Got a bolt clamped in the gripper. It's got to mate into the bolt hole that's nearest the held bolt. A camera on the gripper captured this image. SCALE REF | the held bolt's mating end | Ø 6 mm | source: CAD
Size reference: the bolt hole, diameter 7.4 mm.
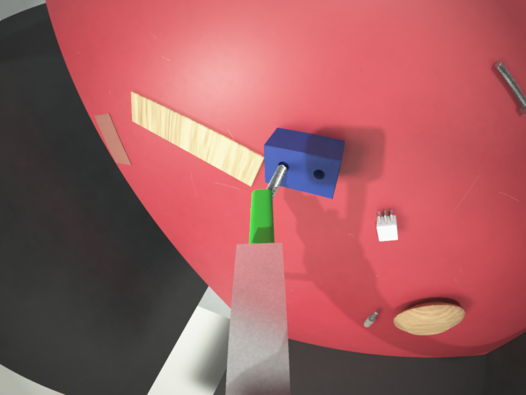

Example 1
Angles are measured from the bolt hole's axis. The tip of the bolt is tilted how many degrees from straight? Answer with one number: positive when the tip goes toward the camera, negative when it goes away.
+5°
